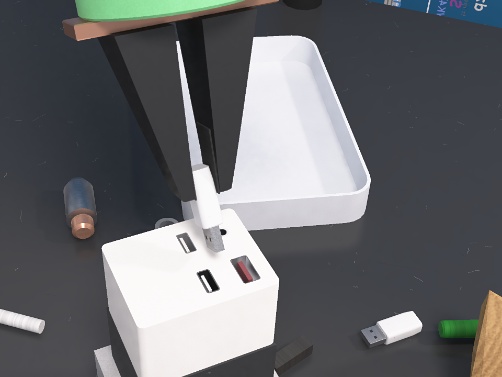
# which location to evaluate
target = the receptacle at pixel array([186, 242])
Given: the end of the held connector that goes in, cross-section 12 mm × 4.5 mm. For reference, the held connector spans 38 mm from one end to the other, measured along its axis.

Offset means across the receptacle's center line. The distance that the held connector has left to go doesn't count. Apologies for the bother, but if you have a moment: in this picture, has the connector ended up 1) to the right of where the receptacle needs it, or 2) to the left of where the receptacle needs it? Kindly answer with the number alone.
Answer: 1

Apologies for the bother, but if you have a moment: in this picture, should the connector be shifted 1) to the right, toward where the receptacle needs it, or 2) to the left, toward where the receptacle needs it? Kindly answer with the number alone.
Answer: 2

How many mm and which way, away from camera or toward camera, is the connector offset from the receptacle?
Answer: 13.1 mm toward the camera.

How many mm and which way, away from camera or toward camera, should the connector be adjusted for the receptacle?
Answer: 13.1 mm away from the camera.

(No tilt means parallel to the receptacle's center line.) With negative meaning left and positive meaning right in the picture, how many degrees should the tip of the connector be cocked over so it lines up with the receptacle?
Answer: -14°

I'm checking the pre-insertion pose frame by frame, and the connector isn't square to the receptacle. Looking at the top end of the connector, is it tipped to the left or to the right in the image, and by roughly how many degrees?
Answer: To the left, about 14°

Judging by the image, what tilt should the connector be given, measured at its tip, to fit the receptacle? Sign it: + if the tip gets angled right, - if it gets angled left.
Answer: -14°

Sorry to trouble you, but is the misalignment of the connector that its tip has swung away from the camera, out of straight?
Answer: No
